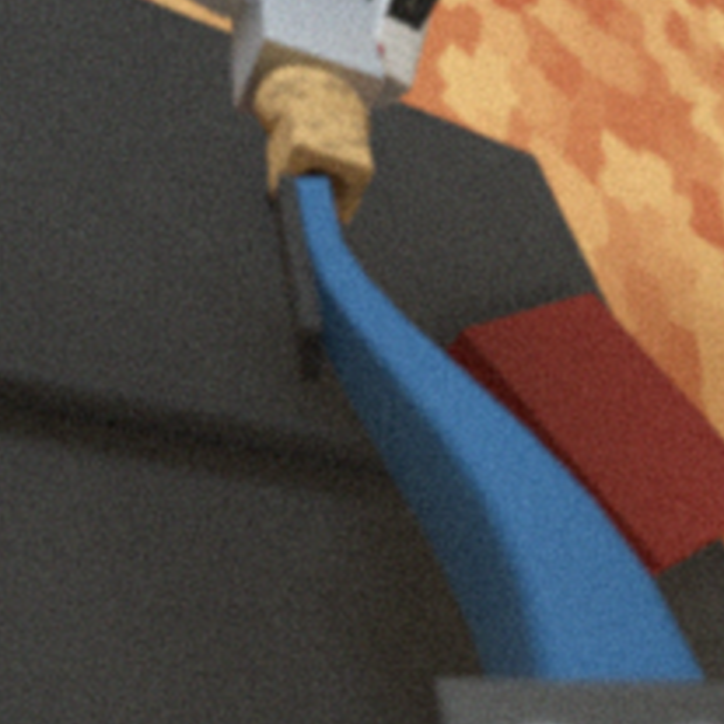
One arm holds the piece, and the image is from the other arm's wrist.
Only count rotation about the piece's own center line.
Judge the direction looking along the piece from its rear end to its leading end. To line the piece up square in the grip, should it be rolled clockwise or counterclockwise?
Counterclockwise
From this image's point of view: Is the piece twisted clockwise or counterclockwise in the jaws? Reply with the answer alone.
Counterclockwise
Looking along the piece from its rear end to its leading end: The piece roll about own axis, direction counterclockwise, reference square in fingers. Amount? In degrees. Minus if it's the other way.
-11
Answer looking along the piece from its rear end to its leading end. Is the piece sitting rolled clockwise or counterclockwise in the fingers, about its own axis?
Clockwise
